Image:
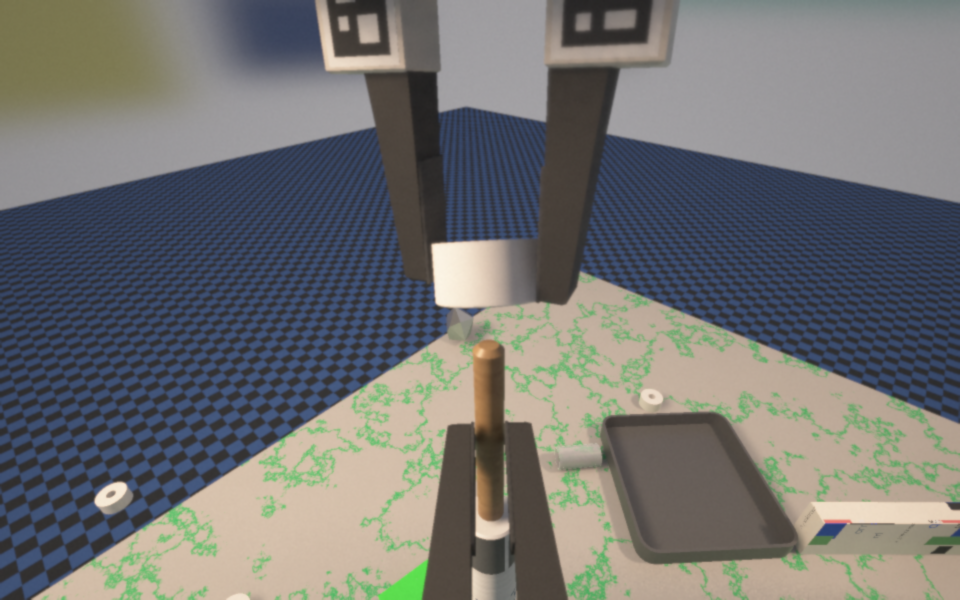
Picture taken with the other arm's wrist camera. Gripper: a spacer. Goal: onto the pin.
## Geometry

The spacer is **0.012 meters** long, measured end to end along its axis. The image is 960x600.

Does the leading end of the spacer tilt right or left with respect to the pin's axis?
Right
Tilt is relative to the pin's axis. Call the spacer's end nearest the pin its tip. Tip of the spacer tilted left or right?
Right
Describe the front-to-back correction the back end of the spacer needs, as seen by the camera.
Leaning toward the camera
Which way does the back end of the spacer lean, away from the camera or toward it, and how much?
Away from the camera, 19 degrees.
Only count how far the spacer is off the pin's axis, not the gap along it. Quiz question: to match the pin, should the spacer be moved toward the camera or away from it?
Toward it
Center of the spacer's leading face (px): [490, 300]
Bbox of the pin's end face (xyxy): [478, 339, 498, 350]
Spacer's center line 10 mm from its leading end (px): [487, 252]
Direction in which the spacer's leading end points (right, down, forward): [0.05, 0.99, 0.12]
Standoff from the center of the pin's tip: 9.9 mm
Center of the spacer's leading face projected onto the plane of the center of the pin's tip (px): [490, 341]
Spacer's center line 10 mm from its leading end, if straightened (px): [489, 255]
